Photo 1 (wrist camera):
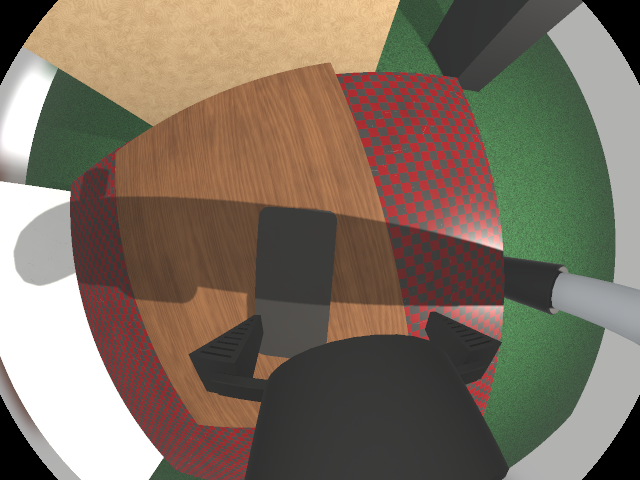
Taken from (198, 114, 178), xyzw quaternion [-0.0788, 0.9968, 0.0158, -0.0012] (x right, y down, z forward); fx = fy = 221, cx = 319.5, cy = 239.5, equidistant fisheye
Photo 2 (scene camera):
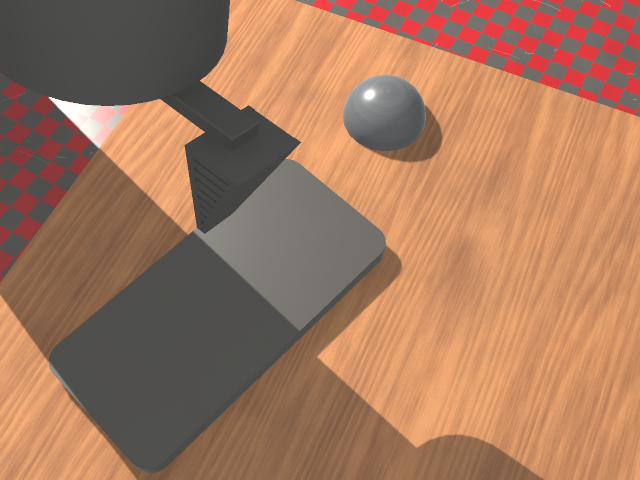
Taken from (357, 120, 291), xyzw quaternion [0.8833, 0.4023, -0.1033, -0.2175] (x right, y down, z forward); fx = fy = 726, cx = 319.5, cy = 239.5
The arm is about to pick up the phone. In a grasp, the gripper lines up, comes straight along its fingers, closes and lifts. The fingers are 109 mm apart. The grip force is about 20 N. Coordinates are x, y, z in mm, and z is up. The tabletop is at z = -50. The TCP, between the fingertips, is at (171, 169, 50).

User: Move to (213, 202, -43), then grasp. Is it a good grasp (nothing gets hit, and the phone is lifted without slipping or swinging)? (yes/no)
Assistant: yes

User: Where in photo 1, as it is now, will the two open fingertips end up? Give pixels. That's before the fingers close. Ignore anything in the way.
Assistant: (243, 310) and (344, 314)

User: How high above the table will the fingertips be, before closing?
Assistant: 7 mm
